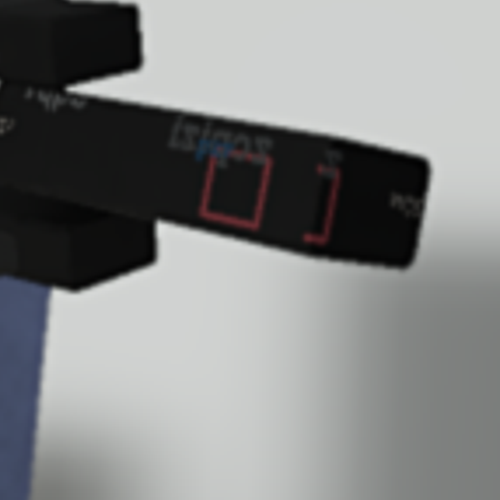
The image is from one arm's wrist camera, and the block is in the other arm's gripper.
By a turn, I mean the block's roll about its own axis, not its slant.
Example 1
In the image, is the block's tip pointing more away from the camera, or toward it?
toward
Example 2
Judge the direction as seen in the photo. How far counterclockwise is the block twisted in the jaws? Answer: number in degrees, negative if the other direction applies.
-19.9
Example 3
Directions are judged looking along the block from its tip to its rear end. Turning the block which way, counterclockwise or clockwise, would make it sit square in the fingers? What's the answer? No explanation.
counterclockwise
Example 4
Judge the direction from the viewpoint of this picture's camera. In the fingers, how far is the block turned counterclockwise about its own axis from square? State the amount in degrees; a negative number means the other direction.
-19.9
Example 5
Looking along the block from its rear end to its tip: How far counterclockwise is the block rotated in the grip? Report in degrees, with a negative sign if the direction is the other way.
19.9
